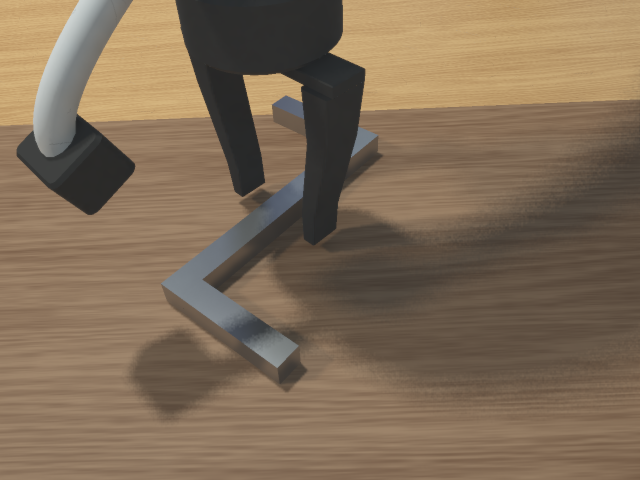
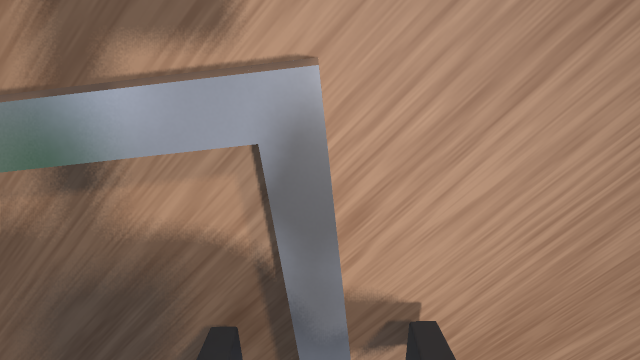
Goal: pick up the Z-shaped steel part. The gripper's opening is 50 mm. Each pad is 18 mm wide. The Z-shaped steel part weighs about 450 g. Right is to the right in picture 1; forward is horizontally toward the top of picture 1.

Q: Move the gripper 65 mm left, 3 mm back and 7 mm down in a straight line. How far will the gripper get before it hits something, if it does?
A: About 24 mm
